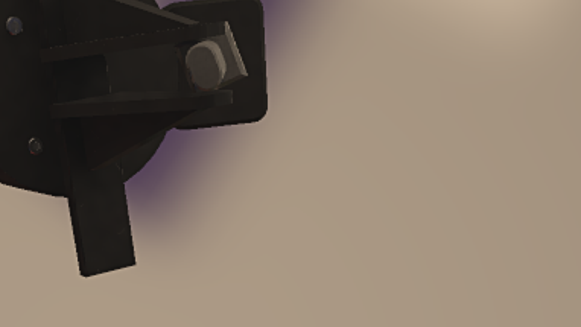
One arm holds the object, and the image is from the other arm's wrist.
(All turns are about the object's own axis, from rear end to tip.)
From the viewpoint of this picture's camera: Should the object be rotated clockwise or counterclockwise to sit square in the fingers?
clockwise
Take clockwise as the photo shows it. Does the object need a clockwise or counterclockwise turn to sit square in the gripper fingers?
clockwise
